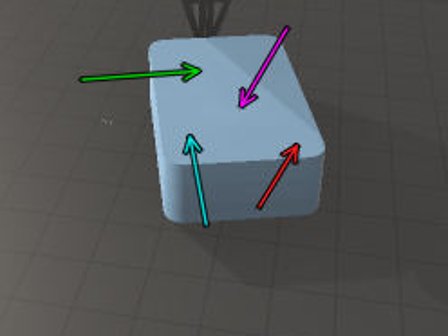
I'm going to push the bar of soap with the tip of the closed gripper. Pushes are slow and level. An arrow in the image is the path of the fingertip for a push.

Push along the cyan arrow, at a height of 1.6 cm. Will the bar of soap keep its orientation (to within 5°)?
No
